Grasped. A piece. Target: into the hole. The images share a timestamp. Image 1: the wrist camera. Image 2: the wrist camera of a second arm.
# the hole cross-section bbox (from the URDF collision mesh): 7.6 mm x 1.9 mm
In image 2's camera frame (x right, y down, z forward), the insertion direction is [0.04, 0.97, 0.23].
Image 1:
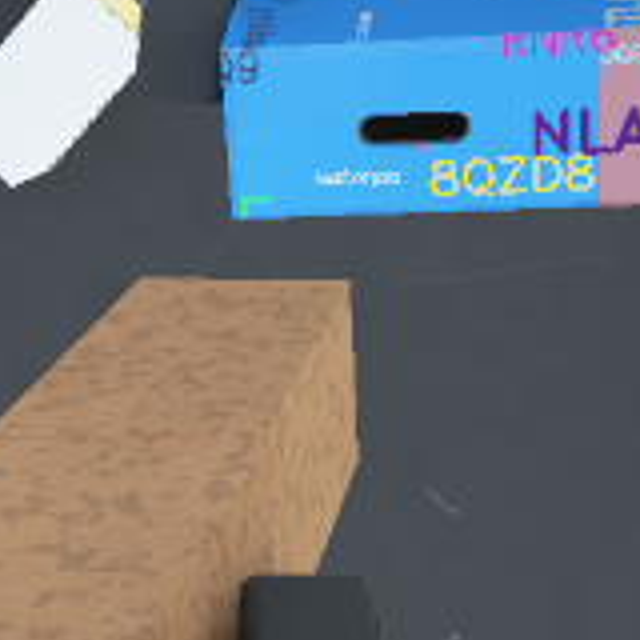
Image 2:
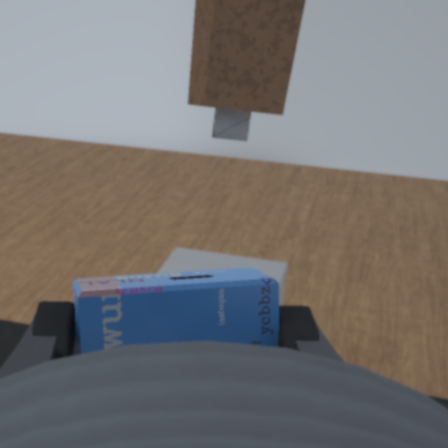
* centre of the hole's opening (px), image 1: x=414, y=129
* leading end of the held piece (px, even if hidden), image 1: x=267, y=340
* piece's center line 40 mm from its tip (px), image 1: x=96, y=609
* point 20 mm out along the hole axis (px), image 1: x=399, y=239
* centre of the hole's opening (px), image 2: x=191, y=277
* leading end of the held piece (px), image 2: x=229, y=139
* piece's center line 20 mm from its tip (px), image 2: x=245, y=20
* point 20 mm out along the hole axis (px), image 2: x=188, y=162
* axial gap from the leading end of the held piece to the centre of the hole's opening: 23.6 mm
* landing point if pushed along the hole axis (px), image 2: x=231, y=269
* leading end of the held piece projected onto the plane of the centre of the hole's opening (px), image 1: x=297, y=203
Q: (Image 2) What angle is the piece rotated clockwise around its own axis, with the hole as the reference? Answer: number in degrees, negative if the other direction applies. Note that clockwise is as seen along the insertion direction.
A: -1
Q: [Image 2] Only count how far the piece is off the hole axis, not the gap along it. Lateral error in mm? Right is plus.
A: 7.2 mm
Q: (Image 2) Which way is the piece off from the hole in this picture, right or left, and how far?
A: Right, 7.2 mm
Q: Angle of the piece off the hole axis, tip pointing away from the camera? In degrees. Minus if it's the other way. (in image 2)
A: 3
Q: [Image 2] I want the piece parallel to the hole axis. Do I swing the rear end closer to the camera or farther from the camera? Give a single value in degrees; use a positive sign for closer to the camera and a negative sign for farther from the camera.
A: -3
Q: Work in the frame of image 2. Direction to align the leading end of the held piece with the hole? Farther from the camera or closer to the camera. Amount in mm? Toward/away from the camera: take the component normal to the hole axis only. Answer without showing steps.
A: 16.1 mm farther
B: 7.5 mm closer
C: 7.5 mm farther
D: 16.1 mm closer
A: B
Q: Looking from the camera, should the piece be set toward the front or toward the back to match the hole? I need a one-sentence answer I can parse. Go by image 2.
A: It should be set toward the front.
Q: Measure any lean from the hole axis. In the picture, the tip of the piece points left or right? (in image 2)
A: left
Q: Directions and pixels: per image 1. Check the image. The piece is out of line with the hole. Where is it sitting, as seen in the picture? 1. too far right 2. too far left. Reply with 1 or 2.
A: 2
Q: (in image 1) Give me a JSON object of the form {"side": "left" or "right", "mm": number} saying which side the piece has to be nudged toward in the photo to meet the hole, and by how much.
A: {"side": "right", "mm": 7.5}
